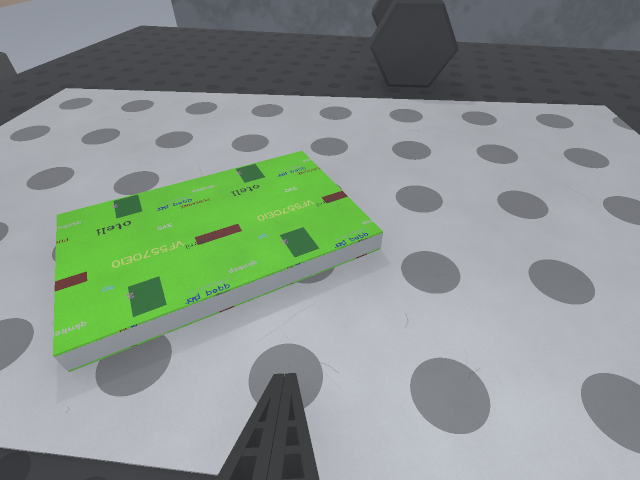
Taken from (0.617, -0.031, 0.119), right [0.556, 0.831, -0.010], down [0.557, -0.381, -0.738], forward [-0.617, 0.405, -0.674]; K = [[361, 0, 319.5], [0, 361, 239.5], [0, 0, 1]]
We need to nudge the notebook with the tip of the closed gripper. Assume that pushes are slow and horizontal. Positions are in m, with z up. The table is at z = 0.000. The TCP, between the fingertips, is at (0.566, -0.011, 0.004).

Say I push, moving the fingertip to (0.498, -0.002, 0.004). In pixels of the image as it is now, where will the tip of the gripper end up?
(228, 256)

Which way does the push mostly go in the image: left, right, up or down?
up

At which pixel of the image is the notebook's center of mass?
(216, 231)

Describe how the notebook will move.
It slides along with almost no turn.

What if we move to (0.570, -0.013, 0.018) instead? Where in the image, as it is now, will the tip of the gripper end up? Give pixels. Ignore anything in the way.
(283, 382)

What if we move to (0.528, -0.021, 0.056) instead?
(174, 218)

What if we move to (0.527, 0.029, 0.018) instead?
(319, 245)
